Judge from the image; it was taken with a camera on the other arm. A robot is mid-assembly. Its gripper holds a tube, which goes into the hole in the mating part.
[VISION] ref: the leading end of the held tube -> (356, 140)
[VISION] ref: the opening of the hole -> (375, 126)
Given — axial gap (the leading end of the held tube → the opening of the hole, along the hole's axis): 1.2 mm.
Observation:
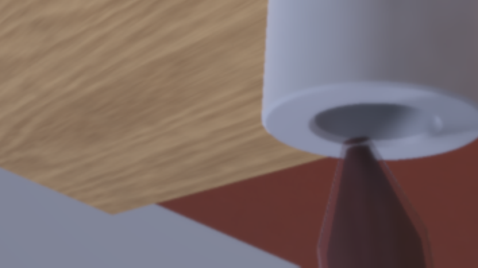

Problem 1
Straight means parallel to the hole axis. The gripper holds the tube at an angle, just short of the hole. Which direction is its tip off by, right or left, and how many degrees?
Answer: Left, 10 degrees
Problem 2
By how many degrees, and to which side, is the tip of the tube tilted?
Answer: 10° to the left
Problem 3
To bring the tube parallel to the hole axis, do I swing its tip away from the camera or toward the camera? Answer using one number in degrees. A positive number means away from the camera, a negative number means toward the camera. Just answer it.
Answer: 5
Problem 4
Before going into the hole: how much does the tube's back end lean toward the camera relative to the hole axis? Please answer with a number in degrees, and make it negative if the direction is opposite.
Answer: -5
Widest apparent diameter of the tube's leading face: 27 px
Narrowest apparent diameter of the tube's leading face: 6 px
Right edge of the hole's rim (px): (436, 126)
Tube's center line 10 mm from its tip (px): (371, 232)
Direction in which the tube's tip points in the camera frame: [-0.17, -0.89, 0.42]
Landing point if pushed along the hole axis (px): (356, 129)
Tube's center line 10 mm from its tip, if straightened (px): (355, 232)
